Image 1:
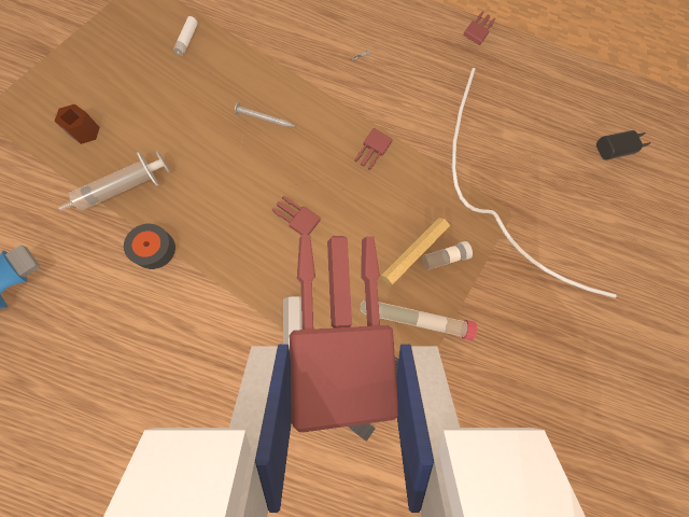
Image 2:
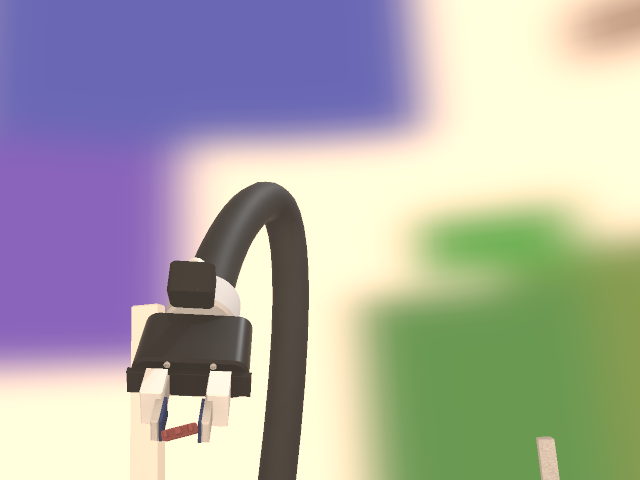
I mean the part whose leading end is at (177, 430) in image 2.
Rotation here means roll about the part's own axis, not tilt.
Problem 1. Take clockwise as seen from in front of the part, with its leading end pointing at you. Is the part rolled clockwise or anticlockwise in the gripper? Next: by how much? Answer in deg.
Anticlockwise, 16 degrees
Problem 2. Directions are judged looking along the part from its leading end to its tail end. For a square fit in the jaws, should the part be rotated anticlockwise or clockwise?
Clockwise
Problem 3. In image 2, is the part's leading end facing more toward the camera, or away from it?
Toward
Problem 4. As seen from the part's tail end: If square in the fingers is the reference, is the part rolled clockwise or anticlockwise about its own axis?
Clockwise
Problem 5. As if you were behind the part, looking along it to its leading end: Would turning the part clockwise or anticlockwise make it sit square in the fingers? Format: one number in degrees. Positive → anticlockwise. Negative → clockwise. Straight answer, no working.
16
